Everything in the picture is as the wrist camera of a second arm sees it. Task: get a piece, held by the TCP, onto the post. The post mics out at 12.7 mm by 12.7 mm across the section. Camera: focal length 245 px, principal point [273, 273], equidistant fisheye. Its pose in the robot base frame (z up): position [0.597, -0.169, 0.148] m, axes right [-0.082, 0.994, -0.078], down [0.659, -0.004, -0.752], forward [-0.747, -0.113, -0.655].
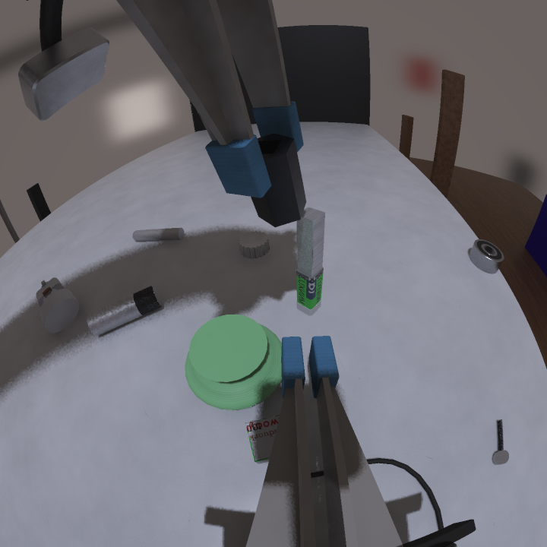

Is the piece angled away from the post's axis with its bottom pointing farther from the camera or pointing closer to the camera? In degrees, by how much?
Farther, 17°

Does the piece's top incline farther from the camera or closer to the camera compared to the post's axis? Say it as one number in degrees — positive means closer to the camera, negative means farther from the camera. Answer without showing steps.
17

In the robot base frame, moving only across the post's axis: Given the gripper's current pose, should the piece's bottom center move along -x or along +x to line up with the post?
-x

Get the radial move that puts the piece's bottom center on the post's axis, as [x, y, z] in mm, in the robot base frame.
[-2.9, 16.1, 0.0]

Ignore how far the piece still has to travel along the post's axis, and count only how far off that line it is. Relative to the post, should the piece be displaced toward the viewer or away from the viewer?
Away from the viewer

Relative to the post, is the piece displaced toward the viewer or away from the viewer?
Toward the viewer

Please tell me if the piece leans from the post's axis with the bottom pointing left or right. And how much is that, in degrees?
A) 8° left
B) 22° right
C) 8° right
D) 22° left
C

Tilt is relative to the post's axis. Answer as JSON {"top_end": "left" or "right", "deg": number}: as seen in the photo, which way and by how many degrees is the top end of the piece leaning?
{"top_end": "left", "deg": 8}

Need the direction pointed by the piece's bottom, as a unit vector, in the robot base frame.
[-0.28, 0.13, -0.95]

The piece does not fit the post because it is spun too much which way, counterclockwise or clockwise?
counterclockwise

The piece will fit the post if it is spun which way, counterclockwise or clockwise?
clockwise

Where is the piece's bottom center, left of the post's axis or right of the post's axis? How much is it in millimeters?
Left, 16 mm

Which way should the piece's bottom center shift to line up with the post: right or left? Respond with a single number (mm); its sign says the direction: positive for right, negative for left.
16

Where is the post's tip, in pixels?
[310, 213]

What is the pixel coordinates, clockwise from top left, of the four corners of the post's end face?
[295, 214], [308, 207], [325, 212], [313, 220]

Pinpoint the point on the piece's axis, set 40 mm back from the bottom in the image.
[265, 148]

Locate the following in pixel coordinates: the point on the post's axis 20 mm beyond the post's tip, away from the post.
[310, 181]

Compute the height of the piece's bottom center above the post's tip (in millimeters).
4 mm

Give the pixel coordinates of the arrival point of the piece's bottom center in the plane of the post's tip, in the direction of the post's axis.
[283, 216]

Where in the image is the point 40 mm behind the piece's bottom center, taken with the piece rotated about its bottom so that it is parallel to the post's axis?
[277, 139]
